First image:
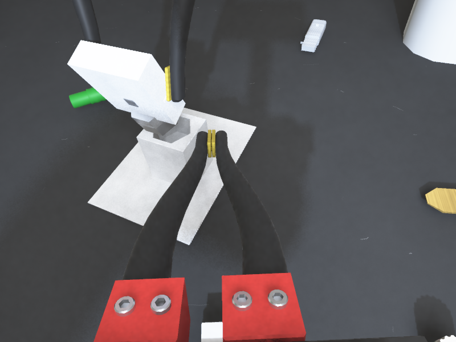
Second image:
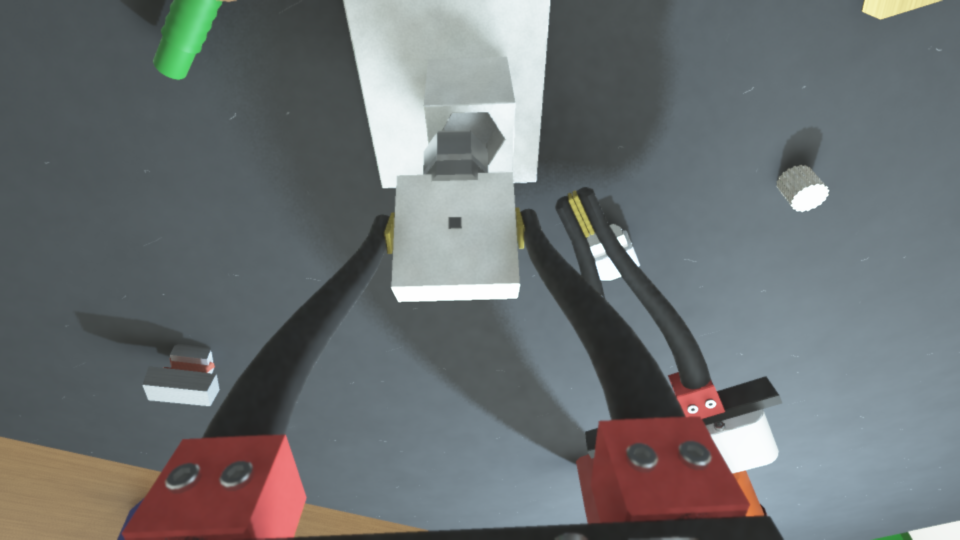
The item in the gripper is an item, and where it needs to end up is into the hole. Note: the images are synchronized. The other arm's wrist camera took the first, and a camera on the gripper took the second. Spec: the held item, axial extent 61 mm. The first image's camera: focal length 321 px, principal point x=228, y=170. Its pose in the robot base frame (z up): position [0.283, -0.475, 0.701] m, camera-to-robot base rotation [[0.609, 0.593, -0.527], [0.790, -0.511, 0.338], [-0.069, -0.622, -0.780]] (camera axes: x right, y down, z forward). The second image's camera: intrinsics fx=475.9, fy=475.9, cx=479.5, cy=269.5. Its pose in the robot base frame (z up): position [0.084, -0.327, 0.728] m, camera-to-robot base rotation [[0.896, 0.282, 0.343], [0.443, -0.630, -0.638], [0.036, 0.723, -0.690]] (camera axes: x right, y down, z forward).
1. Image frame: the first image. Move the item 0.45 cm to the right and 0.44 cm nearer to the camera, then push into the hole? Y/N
No. Swing the item's tail end 15° to the right and 15° further from the camera, pivoting on its tip. Then make that move, and slide it straight in.
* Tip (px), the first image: x=161, y=119
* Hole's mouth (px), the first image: x=171, y=127
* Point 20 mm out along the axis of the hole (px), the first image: x=164, y=103
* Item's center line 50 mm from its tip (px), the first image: x=120, y=73
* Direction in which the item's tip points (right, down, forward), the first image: [0.23, 0.32, 0.92]
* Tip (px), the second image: x=455, y=147
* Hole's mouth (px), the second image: x=471, y=140
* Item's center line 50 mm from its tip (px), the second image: x=456, y=263
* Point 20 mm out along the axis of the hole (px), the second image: x=472, y=168
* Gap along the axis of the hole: 0.54 cm
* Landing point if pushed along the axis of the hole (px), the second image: x=455, y=140
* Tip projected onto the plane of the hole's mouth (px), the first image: x=163, y=125
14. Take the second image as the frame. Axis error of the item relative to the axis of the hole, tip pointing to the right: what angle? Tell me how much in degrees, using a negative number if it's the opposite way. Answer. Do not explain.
0
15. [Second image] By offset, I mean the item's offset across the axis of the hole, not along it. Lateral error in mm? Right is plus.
-6.3 mm
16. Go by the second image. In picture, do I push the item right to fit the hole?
Yes
